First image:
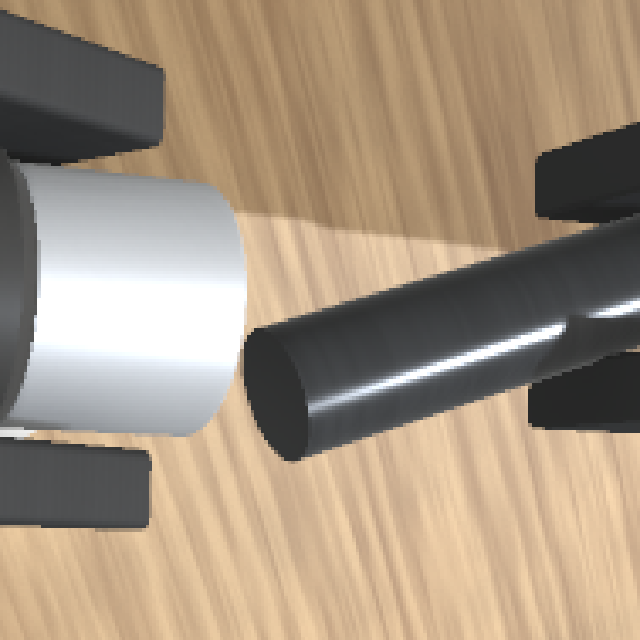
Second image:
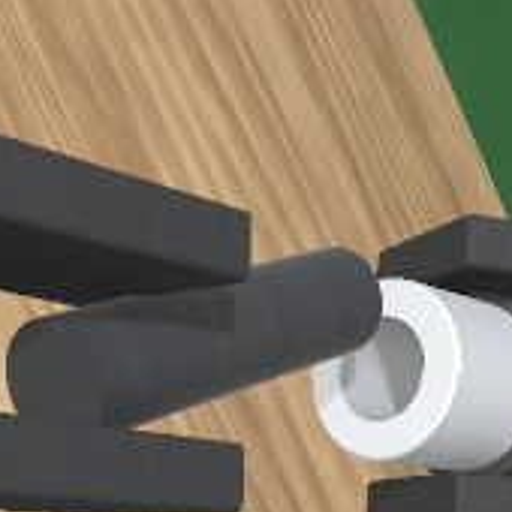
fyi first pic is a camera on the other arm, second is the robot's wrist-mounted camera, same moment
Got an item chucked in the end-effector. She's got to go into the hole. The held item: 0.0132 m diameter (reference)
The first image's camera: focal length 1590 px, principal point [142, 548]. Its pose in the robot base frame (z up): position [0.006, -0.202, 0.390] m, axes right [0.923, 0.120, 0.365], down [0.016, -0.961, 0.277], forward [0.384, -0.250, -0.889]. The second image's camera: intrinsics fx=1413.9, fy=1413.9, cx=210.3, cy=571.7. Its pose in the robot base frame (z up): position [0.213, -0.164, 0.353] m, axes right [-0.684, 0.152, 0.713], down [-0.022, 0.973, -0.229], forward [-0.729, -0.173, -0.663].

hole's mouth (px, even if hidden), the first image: [192, 311]
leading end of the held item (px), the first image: [274, 395]
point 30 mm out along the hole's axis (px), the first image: [465, 332]
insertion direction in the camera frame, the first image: [-0.92, -0.01, -0.39]
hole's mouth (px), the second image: [380, 369]
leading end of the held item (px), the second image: [336, 300]
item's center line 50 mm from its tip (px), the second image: [53, 384]
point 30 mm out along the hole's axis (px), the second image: [220, 335]
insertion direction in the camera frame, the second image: [0.69, 0.02, 0.73]
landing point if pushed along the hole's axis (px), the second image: [380, 312]
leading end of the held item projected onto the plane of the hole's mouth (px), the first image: [189, 390]

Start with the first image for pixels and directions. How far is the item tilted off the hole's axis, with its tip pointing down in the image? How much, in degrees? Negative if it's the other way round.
19

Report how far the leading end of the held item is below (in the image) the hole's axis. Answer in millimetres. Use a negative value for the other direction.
7.3

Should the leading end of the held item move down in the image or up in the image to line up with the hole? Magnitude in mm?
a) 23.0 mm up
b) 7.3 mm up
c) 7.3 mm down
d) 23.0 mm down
b

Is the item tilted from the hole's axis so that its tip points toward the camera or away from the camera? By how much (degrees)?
away, 1 deg
